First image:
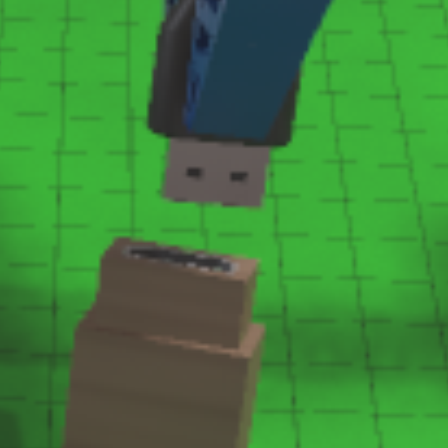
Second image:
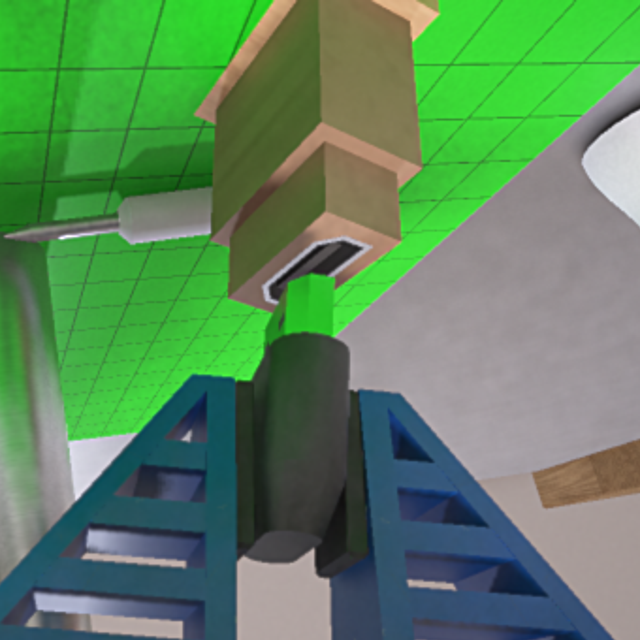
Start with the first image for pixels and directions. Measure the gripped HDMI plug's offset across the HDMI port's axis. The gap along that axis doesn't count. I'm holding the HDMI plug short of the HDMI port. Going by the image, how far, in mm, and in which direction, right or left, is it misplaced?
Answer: 3 mm, right
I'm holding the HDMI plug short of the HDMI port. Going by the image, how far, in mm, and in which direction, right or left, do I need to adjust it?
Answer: 3 mm, left
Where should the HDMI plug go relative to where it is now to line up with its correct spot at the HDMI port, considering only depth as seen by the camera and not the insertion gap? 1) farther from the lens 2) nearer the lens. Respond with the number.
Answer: 2
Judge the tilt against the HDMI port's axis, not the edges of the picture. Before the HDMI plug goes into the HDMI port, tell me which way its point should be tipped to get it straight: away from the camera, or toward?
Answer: Away
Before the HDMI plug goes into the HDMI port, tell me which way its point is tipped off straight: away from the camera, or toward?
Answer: Toward
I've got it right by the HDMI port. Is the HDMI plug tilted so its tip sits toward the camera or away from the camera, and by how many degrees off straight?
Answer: Tip toward the camera, 4°
